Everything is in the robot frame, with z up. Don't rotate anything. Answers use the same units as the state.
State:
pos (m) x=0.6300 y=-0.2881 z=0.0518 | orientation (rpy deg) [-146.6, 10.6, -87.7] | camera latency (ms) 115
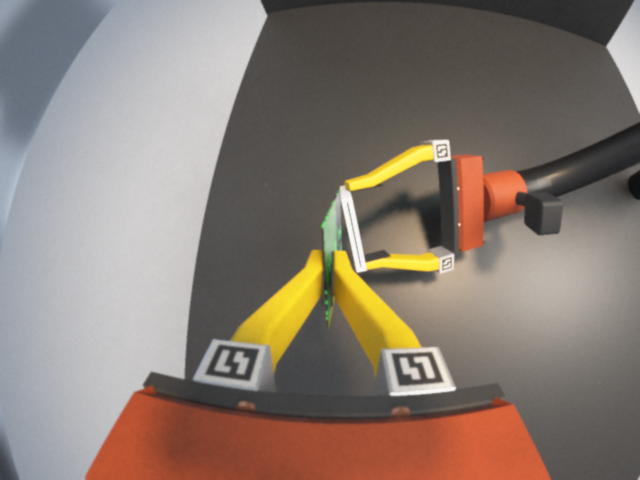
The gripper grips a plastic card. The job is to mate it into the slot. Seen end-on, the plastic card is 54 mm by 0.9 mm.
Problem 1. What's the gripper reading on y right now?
-0.2881 m
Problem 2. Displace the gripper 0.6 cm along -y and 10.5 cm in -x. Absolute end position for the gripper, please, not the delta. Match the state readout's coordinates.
x=0.5250 y=-0.2941 z=0.0518
